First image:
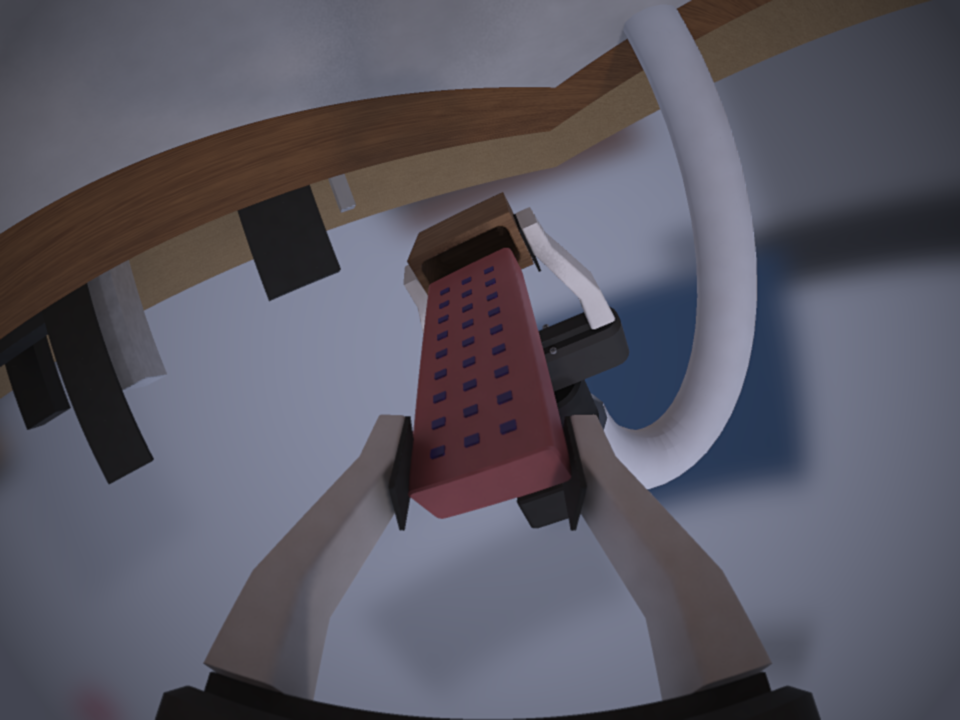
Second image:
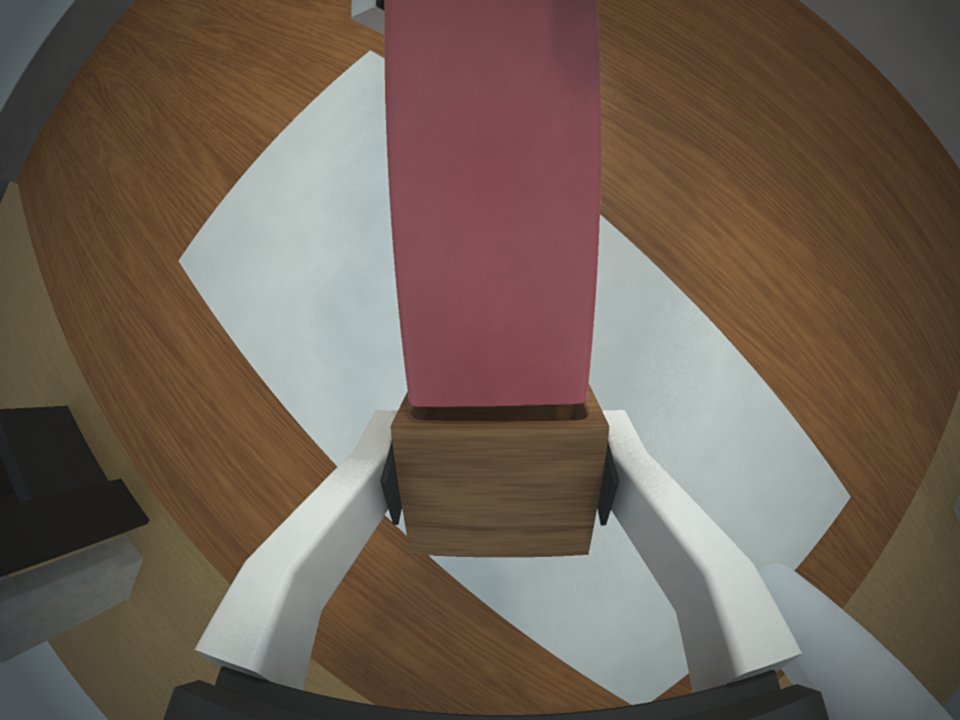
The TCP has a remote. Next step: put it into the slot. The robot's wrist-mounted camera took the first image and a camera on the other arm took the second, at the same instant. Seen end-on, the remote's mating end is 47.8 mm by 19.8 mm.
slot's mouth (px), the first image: (470, 262)
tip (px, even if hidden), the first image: (475, 280)
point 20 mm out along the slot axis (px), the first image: (469, 277)
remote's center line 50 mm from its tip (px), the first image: (479, 336)
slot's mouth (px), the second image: (500, 401)
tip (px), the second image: (497, 389)
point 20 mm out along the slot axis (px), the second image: (500, 339)
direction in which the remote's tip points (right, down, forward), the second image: [0.02, 0.91, 0.41]
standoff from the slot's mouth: 7.7 mm
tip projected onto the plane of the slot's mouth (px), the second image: (497, 413)
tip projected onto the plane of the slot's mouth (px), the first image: (475, 274)
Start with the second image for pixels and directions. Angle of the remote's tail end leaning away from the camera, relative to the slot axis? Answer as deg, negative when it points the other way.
-5
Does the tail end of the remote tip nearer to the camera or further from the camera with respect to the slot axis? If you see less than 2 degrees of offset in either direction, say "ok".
nearer
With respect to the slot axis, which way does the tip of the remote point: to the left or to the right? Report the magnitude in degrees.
right, 1 degree
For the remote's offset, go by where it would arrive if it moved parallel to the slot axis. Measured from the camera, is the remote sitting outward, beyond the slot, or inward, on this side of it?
Inward
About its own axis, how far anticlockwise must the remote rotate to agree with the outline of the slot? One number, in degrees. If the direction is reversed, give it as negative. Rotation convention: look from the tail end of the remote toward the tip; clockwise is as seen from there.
-1
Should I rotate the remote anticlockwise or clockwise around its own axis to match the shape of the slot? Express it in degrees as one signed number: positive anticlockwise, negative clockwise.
-1
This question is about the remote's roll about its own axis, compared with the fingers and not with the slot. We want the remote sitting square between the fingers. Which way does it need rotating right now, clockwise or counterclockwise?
It needs rotating clockwise, by 27°.
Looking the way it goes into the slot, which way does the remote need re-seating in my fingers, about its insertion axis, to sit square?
Clockwise
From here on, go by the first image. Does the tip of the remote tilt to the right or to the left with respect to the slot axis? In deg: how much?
left, 2 degrees
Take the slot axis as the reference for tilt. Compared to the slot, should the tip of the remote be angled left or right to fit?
Right.
